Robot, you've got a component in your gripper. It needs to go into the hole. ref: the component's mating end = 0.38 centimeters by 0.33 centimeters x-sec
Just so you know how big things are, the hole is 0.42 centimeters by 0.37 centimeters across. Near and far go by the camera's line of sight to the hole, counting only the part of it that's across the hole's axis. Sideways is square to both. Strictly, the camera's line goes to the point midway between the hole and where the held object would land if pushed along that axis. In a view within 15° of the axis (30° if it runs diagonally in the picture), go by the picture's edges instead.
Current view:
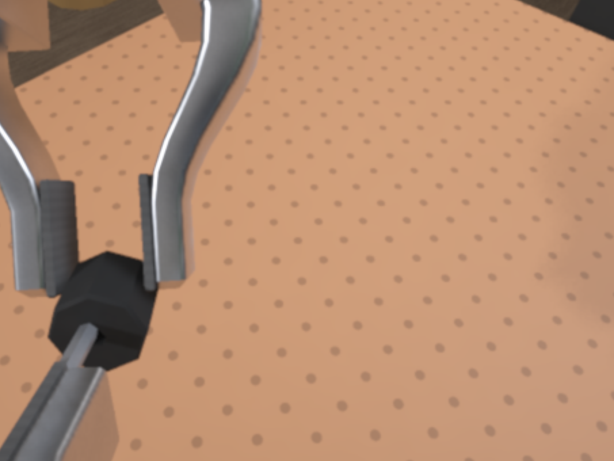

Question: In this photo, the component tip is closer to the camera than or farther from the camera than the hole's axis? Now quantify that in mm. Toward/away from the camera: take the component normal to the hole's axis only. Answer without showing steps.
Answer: Closer, 1.5 mm
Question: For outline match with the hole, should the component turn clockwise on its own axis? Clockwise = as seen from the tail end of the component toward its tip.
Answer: Yes
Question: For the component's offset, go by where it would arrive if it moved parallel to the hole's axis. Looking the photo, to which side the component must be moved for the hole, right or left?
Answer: Right
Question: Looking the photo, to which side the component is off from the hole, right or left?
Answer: Left
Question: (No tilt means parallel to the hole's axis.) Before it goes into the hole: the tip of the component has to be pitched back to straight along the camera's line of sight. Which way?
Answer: Toward the lens
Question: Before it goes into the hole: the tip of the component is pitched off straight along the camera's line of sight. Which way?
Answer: Away from the lens
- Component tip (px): (88, 330)
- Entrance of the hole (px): (95, 337)
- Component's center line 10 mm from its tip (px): (70, 363)
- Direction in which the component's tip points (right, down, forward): [0.00, -0.34, 0.94]
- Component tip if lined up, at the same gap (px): (95, 338)
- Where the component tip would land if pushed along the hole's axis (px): (89, 329)
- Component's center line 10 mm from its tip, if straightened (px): (73, 368)
